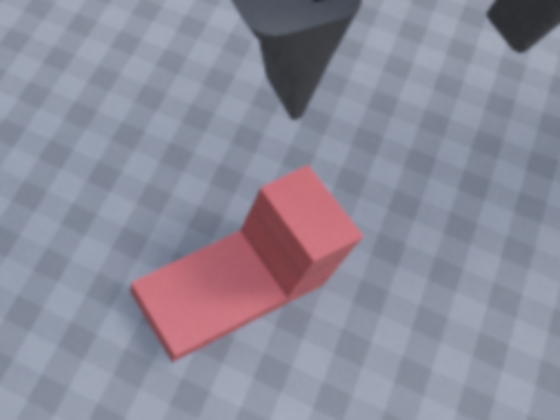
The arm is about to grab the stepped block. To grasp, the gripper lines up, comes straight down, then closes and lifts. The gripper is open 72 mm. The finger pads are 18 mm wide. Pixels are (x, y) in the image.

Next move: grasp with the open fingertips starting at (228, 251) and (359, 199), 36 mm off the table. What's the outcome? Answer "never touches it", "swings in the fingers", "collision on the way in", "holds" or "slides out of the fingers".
holds
